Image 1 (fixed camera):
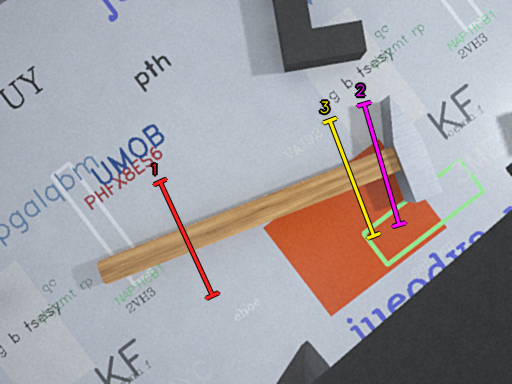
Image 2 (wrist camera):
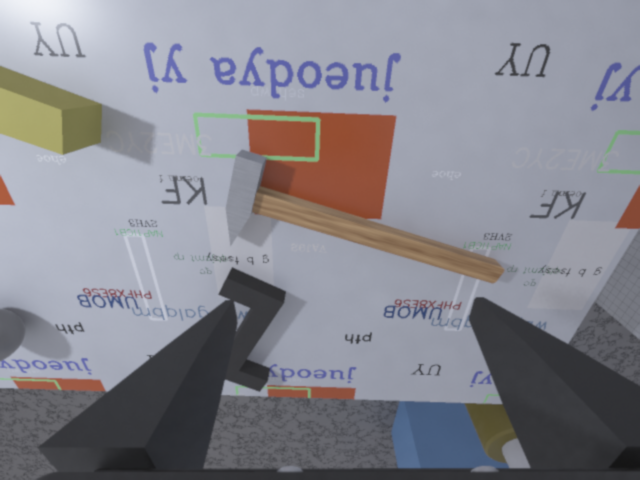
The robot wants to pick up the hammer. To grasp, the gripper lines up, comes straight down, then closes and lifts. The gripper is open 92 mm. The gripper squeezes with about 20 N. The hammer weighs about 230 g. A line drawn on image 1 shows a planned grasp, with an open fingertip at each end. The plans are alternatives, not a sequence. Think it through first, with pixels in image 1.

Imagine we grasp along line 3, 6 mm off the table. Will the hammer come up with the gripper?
Open fingertips: [329, 120] and [373, 235]
Way in: clear.
The fingers overlap it by 9 mm from their tips.
Width at the pads: 17 mm
Once gripped, the pads press on it head-on.
Weight: about 230 g
Center of mass: [381, 167], 23 mm horizontally from the middle of where it's gripped
The pads can hold that.
Answer: Yes.

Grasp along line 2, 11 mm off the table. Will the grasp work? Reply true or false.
Open fingertips: [364, 104] and [399, 224]
Way in: clear.
The fingers overlap it by 4 mm from their tips.
Width at the pads: 18 mm
Once gripped, the pads press on it head-on.
Weight: about 230 g
Center of mass: [381, 167], 2 mm horizontally from the middle of where it's gripped
The pads can hold that.
Answer: true
